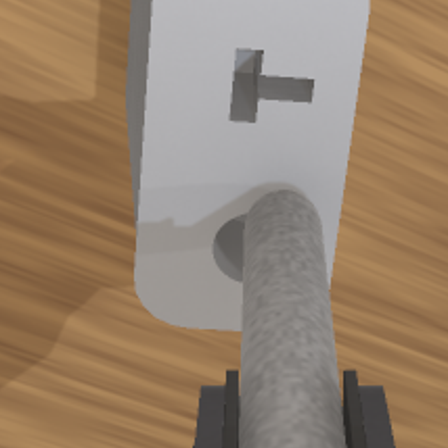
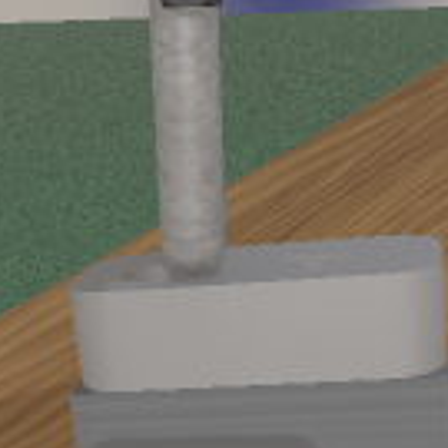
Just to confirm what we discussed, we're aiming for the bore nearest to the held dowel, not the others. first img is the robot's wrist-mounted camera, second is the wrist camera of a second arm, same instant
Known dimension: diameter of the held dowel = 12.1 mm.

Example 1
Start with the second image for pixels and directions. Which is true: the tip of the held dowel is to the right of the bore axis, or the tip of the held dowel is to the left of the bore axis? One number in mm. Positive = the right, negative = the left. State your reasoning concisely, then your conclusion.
Tip at [195, 273], bore at [158, 272]
Gap along the axis ≈ 0.2 mm
Pushed straight in, it lands at [195, 274]
Its miss has a component of 36.7 px to the right
Scale that way ≈ 5.28 px/mm
Offset = 36.7 / 5.28 = 7.0 mm
Answer: 7.0
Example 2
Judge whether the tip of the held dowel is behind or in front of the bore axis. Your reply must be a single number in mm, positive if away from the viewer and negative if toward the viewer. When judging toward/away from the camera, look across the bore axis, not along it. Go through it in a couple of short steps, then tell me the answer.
The second image: tip at [195, 273], bore at [158, 272]
The first image: tip at [282, 209], bore at [254, 248]
Let g be the gap along the axis, d the offset away from the second image's camera, and s the offset to the right in the second image
s ≈ 6.9 mm
In the second image it looks -1.0 mm out along the axis: 0.98 g + 0.22 d = -1.0
In the first image it looks 4.7 mm across the axis (right is positive): -1.0 d - 0.08 s = 4.7
Solving: g = 0.2 mm, d = -5.3 mm
Answer: -5.3
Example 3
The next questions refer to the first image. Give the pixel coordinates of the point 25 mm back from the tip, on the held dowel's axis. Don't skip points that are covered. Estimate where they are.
[286, 302]
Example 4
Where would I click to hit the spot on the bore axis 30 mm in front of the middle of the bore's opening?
[260, 380]
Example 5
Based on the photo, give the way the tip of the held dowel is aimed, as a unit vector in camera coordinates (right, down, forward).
[0.00, -0.28, 0.96]
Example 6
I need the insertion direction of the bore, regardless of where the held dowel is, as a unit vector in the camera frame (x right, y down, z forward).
[-0.03, -0.34, 0.94]
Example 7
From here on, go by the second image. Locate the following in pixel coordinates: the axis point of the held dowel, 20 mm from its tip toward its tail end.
[190, 165]
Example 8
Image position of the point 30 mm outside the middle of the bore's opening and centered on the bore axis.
[139, 113]
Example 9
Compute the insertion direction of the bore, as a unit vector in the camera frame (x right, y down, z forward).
[0.11, 0.94, 0.32]
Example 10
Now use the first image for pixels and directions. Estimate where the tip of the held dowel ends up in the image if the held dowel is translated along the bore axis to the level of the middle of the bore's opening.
[282, 209]
